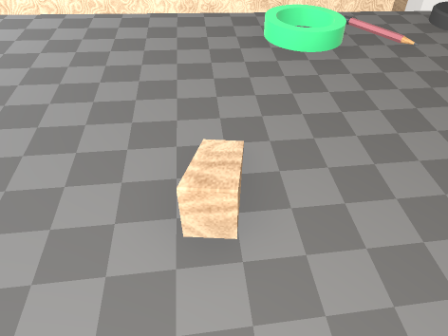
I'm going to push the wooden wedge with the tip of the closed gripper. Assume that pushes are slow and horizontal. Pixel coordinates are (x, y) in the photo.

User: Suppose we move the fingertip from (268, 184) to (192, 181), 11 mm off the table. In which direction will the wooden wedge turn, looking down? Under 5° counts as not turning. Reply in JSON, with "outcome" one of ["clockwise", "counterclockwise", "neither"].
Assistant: {"outcome": "counterclockwise"}
